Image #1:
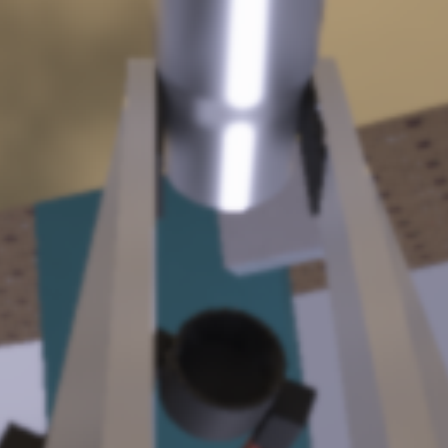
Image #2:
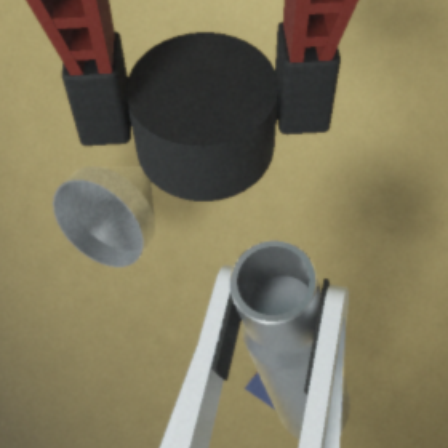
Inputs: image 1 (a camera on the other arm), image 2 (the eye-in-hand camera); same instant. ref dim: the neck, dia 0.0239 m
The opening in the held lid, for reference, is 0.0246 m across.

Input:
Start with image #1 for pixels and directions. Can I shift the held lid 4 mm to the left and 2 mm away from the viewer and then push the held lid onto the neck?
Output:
No. Tilt the held lid's rear end 10 deg to the right and 2 deg toward the viewer, pivoting on its leading end. Then make that move, and guide it straight on.
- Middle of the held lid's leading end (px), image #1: [229, 357]
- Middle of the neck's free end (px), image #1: [227, 161]
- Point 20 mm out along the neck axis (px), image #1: [222, 229]
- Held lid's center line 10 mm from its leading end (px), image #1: [220, 377]
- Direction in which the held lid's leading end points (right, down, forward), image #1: [0.13, -0.72, -0.68]
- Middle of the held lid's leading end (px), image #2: [205, 143]
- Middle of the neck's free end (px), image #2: [272, 279]
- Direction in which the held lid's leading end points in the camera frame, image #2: [0.04, 0.68, 0.73]
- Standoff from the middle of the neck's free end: 65 mm
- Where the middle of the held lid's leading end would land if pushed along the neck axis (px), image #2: [257, 284]
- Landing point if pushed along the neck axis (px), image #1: [248, 169]
